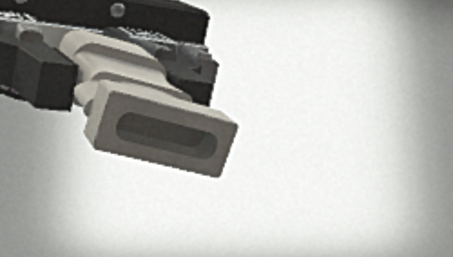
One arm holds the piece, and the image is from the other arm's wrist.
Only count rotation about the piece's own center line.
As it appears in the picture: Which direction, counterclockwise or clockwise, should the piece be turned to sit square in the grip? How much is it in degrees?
7° counterclockwise
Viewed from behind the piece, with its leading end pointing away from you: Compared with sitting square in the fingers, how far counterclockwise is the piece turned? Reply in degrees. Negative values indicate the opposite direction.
7
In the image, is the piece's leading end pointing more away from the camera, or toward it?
toward
